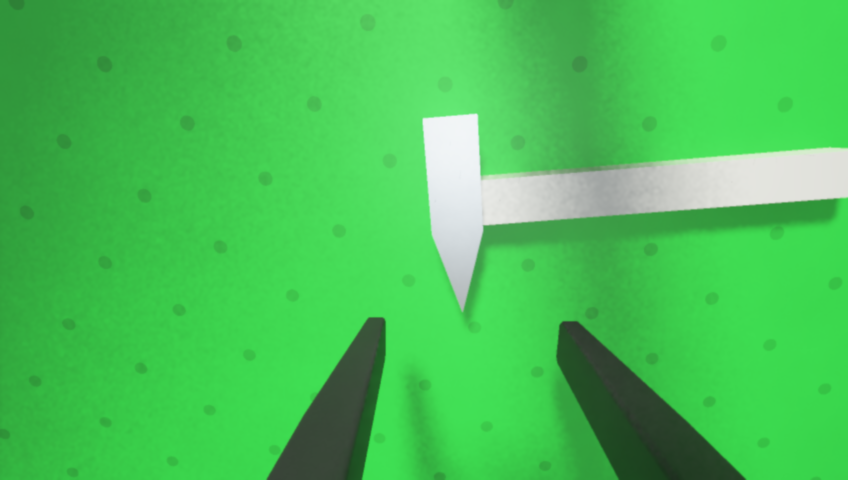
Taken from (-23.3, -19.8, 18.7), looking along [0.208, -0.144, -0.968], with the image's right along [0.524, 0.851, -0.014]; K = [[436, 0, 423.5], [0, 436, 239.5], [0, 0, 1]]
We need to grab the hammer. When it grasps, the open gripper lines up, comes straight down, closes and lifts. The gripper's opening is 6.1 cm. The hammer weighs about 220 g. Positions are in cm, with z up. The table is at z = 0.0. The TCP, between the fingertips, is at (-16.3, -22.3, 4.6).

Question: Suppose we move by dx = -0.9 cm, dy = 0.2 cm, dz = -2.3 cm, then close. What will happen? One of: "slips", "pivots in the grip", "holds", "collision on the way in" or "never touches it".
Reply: never touches it

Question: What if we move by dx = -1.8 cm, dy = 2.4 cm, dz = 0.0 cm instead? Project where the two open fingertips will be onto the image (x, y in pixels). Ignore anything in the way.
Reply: (415, 262) and (596, 265)

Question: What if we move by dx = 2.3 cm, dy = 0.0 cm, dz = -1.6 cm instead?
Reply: (421, 363) and (573, 366)

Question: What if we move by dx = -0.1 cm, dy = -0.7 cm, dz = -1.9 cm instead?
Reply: (375, 319) and (527, 323)

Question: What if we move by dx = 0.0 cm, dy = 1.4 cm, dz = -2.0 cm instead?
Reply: (419, 296) and (574, 299)

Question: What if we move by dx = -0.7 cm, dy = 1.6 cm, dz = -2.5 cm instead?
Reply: (416, 276) and (568, 279)

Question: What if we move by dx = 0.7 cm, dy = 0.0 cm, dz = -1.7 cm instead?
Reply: (399, 331) and (553, 334)

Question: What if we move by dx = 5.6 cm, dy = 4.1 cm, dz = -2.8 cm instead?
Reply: (542, 361) and (684, 364)
